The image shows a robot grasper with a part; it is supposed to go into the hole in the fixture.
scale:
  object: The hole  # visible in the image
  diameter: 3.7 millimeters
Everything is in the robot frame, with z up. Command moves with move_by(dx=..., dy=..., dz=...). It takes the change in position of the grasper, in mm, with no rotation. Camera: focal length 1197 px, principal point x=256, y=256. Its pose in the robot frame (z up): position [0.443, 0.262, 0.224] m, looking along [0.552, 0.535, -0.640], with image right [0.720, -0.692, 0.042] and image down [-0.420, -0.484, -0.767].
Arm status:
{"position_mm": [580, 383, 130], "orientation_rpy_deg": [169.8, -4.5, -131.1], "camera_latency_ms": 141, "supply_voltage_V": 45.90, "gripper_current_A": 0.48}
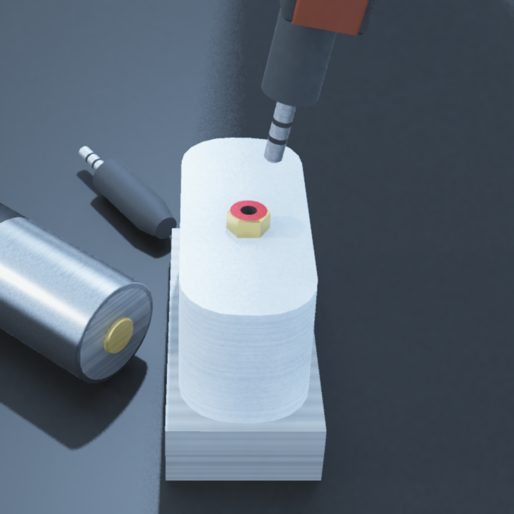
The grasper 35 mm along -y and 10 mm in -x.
move_by(dx=-10, dy=-35, dz=0)
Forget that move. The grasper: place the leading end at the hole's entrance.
move_by(dx=16, dy=21, dz=-32)
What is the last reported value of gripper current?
0.48 A
